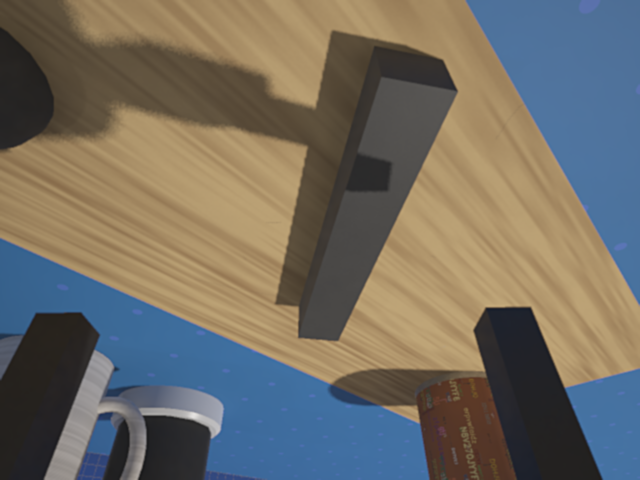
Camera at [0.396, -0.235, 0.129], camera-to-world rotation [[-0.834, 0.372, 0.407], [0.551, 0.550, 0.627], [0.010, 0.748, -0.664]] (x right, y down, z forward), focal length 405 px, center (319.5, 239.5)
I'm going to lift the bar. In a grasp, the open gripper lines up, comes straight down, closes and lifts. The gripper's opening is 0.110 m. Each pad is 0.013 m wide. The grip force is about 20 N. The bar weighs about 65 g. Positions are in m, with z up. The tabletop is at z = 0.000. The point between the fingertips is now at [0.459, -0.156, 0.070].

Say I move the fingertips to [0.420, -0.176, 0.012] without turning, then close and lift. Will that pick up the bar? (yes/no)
yes
